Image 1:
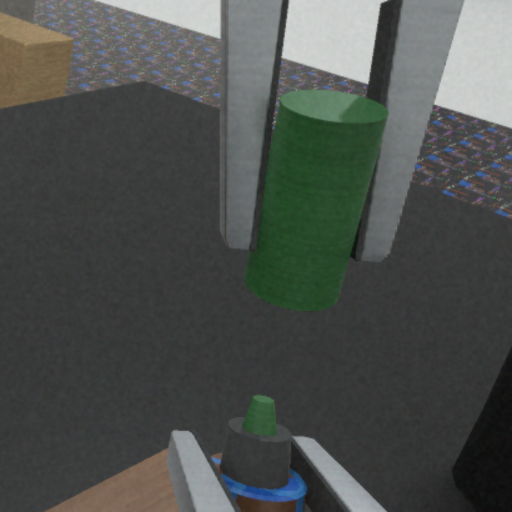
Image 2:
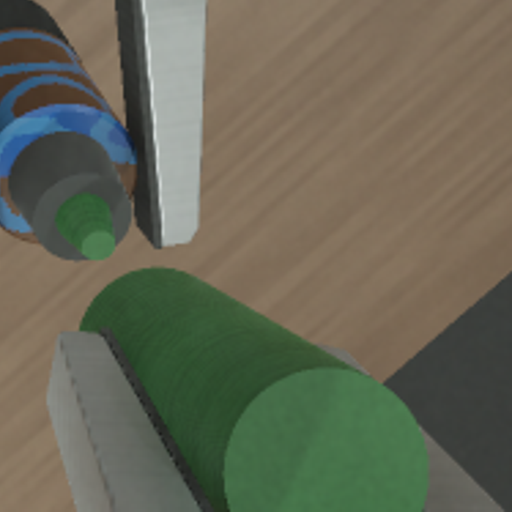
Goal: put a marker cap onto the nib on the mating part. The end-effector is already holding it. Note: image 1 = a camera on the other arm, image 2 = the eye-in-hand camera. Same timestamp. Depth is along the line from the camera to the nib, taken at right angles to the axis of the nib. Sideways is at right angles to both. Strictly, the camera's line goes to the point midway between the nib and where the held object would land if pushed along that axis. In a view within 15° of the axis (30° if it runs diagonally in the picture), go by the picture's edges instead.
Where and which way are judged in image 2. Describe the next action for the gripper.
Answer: Swing the marker cap's rear end 11 degrees left and 17 degrees to the far side, pivoting on its leading end. Move the marker cap 2.7 mm to the far side. Then slide it straight on.
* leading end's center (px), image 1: (290,287)
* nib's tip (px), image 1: (263,399)
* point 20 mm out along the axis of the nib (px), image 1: (277,292)
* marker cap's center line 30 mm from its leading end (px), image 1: (328,127)
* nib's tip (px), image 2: (98,245)
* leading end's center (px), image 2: (156,349)
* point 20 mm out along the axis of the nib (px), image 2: (161,358)
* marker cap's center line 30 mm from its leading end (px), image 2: (303,457)
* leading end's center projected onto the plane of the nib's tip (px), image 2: (87,227)
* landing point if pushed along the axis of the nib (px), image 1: (274,404)
